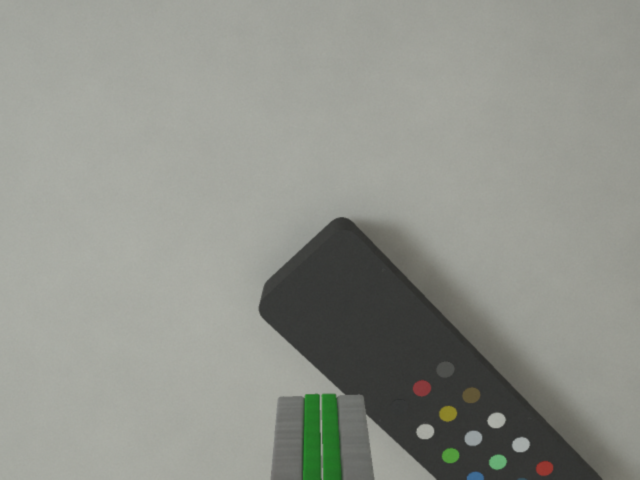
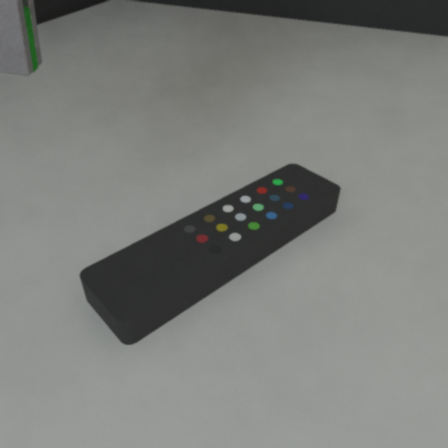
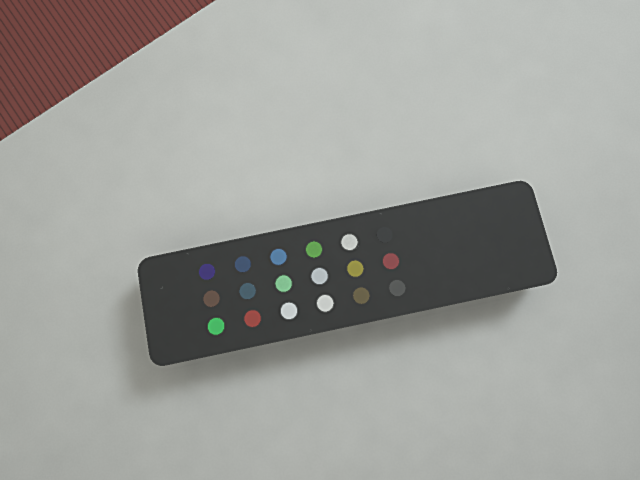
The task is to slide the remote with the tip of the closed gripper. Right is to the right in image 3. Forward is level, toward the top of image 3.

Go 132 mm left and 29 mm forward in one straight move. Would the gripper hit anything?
No
